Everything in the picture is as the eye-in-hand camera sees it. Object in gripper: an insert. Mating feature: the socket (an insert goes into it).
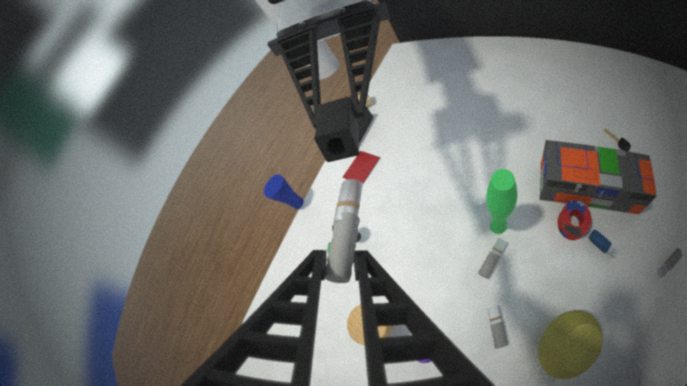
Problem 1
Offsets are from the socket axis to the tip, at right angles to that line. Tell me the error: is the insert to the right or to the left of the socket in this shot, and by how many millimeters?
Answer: To the right, 8.4 millimeters
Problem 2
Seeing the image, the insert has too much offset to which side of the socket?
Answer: The right
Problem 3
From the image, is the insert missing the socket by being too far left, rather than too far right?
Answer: No
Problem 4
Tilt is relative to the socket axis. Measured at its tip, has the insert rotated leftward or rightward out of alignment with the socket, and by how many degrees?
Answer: Rightward, 8.1°
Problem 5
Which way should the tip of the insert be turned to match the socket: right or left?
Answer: Left
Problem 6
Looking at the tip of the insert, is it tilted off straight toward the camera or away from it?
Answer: Toward
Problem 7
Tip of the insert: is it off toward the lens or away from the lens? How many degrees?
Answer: Toward the lens, 3.4°
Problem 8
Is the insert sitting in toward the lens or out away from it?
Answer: out
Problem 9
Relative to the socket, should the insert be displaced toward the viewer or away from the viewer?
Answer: Toward the viewer
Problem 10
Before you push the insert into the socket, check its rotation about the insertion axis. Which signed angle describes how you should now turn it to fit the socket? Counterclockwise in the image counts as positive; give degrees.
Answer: +32.2°
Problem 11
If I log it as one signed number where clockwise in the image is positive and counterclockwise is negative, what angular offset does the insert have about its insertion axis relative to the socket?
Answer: 32.2°
